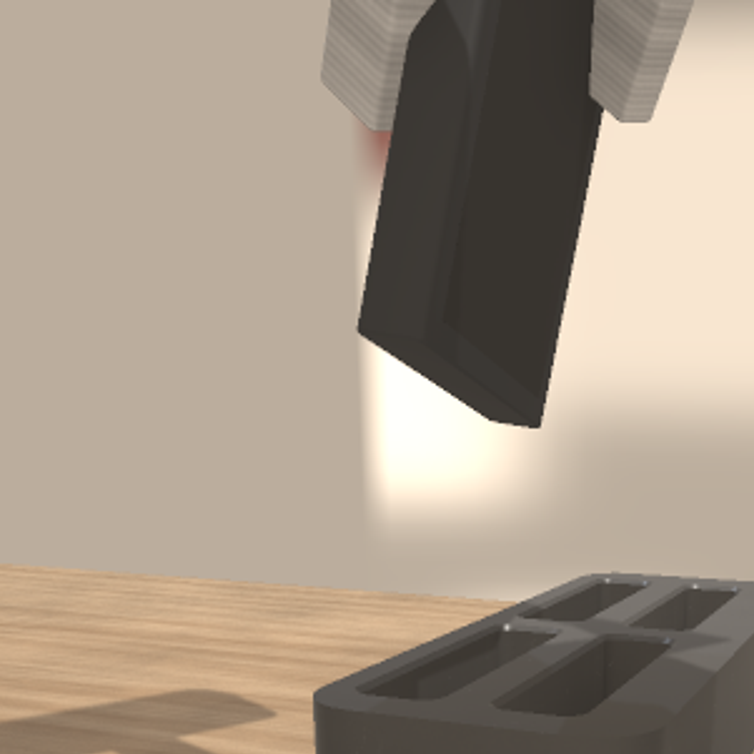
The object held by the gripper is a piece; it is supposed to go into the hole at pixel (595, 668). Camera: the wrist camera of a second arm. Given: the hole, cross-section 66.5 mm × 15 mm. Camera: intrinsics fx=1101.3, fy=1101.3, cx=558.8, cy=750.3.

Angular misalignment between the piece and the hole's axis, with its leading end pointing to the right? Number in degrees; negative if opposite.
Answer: -11
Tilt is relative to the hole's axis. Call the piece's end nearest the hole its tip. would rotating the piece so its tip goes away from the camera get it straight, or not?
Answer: yes
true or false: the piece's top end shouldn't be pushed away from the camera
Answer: true
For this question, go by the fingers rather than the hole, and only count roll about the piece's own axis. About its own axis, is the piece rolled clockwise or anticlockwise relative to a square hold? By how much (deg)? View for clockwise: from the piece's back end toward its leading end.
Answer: 30 deg anticlockwise
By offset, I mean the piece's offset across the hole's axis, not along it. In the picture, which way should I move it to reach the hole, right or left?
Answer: right
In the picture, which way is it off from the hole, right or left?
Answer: left
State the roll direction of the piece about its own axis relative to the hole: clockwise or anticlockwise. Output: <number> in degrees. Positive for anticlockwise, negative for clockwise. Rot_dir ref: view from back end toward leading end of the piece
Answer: 2
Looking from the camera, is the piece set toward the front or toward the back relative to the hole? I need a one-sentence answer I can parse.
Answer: It is set toward the back.
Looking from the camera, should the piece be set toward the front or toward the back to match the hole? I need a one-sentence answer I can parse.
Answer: It should be set toward the front.
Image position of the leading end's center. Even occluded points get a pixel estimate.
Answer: [461, 387]
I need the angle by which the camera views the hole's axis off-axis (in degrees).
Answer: 77
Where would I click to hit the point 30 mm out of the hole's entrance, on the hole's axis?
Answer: [599, 506]
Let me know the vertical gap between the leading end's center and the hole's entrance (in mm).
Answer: 50
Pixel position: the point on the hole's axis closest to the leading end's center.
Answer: [603, 389]
